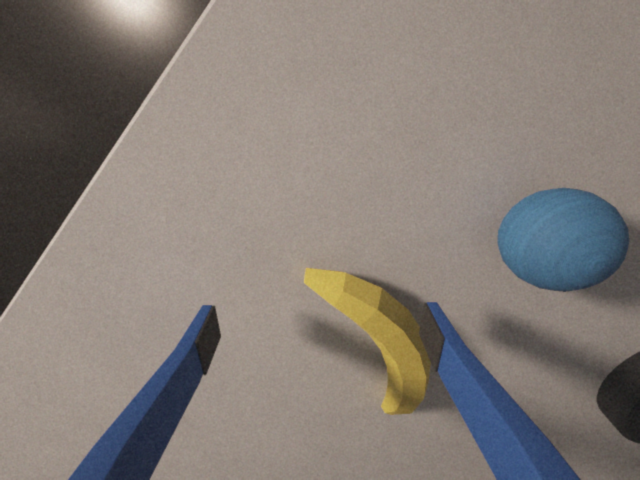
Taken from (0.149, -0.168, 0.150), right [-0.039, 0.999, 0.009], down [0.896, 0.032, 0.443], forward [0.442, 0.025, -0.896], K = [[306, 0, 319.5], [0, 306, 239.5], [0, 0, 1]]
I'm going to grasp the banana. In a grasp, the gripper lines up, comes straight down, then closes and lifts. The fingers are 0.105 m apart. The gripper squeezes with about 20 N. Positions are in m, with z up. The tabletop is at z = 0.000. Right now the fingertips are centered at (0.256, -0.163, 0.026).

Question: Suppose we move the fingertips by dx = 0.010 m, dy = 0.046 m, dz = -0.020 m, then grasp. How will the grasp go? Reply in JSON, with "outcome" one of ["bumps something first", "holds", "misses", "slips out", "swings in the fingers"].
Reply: {"outcome": "holds"}
